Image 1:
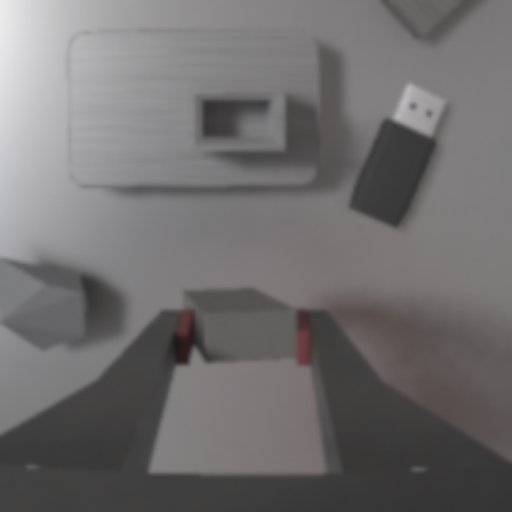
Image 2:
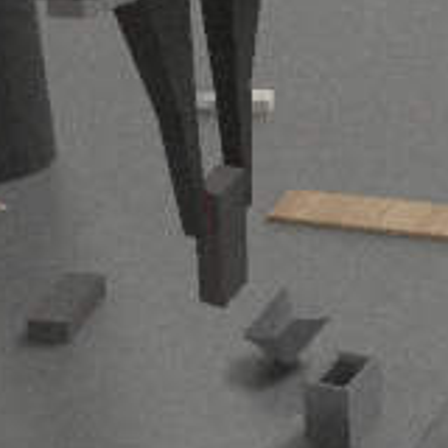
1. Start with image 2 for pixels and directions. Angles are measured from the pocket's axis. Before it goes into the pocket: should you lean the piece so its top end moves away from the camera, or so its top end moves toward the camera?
away

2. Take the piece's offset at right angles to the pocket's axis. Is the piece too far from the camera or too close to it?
Too far from the camera, by 25.2 mm.

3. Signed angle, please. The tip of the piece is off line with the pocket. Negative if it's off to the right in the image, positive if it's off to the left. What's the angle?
2°

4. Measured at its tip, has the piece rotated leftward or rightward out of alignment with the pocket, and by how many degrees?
Leftward, 2°

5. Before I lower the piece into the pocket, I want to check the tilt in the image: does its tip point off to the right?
No

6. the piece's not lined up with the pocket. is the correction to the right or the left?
to the right
